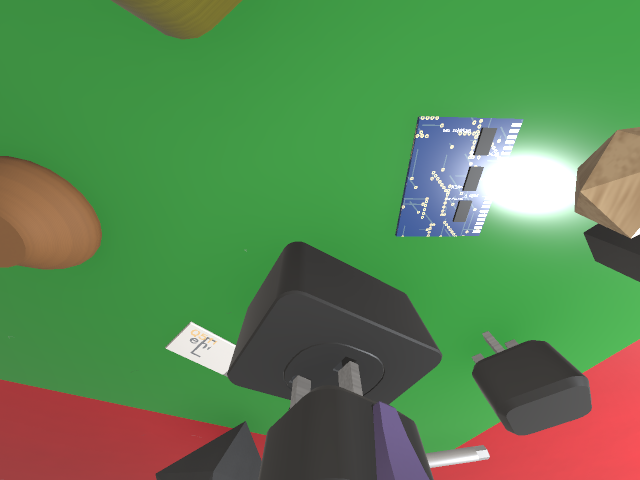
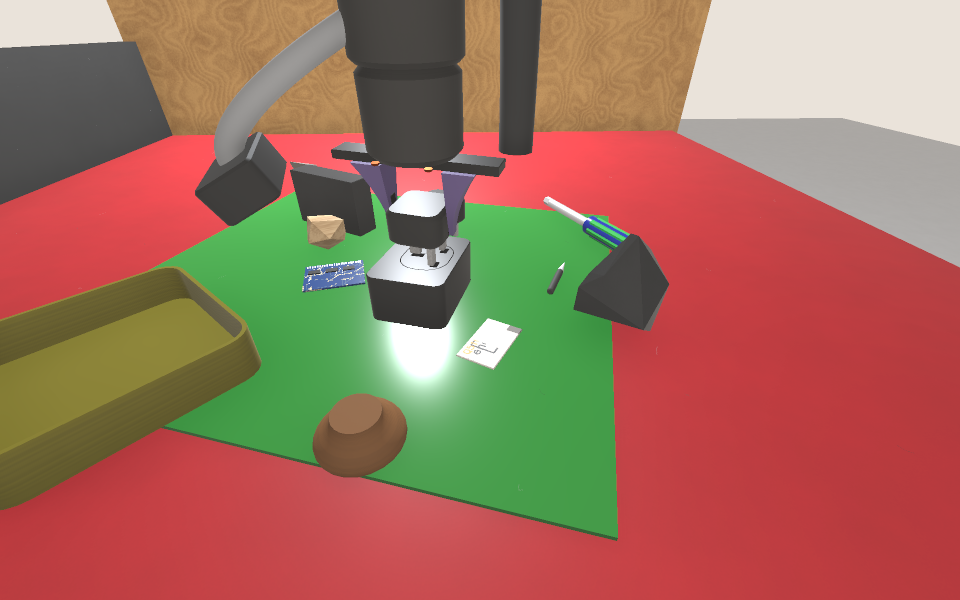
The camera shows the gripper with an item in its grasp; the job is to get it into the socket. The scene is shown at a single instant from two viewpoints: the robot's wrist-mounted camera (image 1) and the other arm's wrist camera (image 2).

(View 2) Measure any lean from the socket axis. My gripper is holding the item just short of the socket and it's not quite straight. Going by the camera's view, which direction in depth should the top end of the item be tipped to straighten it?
Away from the camera
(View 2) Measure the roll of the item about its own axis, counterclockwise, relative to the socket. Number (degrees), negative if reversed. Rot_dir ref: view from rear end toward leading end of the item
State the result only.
-2
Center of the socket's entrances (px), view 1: (334, 375)
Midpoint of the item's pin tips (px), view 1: (336, 376)
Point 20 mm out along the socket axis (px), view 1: (341, 433)
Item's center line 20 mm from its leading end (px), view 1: (340, 436)
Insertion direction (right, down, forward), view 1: [-0.06, -0.46, 0.89]
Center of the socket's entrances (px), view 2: (427, 255)
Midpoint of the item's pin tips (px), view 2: (425, 254)
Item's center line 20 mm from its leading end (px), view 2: (423, 229)
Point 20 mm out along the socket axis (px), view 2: (425, 230)
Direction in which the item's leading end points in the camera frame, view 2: [0.00, 0.79, 0.62]
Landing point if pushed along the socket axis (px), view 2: (425, 255)
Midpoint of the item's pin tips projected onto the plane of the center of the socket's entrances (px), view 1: (336, 373)
